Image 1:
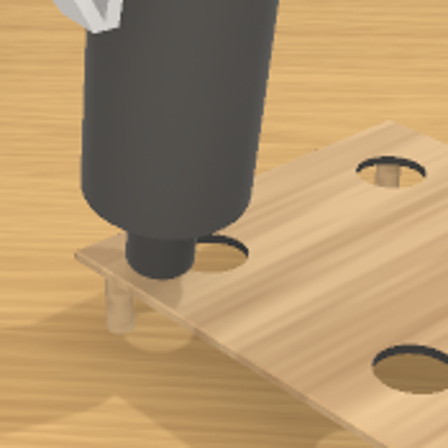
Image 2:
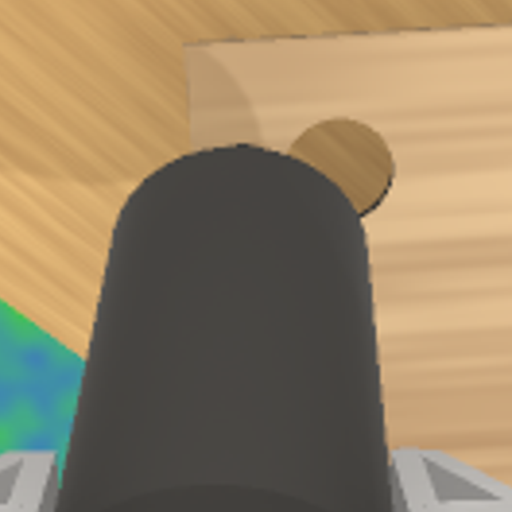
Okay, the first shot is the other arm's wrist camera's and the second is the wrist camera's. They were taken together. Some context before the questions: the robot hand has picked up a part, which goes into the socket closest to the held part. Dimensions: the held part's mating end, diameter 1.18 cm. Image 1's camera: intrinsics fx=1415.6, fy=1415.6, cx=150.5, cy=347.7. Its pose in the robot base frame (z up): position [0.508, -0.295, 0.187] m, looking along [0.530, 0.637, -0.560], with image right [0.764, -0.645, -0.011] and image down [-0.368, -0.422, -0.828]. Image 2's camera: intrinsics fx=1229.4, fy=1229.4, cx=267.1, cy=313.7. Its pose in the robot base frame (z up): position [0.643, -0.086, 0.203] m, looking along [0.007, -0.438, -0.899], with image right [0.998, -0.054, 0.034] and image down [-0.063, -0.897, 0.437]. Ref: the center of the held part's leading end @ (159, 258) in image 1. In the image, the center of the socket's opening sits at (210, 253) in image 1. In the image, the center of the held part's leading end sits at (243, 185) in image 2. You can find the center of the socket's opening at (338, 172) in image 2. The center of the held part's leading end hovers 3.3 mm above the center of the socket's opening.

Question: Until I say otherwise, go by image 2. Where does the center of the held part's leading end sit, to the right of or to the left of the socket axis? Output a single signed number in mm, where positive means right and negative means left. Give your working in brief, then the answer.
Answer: Leading end at (243, 185), socket at (338, 172)
Gap along the axis ≈ 3.3 mm
Pushed straight in, it lands at (243, 176)
Its miss has a component of 94.4 px left
Scale that way ≈ 8.26 px/mm
Offset = 94.4 / 8.26 = 11.4 mm
Final answer: -11.4

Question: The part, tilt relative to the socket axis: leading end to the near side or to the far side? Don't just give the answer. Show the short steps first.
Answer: Leading end at (243, 185)
50 mm back along its center line: (227, 483)
If it were straight, that would be at (253, 394)
The difference has a component of 89.0 px to the far side
At about 10.2 px/mm, that's 89.0 / 10.2 = 8.7 mm
Its rear end leans asin(8.7 / 50) = 10° that way, so its leading end points to the near side
Final answer: near side

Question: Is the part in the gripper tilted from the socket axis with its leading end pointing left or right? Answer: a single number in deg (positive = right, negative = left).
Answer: 4
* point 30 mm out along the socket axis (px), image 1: (212, 94)
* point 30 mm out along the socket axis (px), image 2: (364, 273)
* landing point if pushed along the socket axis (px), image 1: (159, 274)
